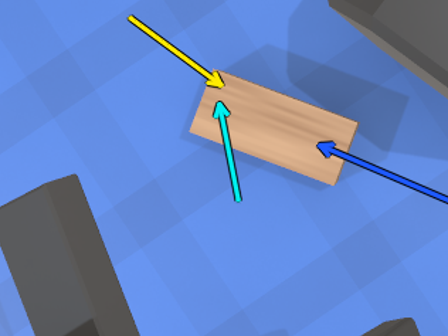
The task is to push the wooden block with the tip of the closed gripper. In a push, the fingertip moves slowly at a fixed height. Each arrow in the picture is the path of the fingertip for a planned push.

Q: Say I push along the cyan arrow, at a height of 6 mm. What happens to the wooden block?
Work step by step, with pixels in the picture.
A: The push goes from (238, 199) to (219, 104).
In the picture, it goes mostly up.
The center of mass is at (276, 126).
The push's line passes left of the center of mass.
Pushing up, left of the center of mass, turns it clockwise.
Answer: It slides, and turns clockwise by about 30° (seen from above).
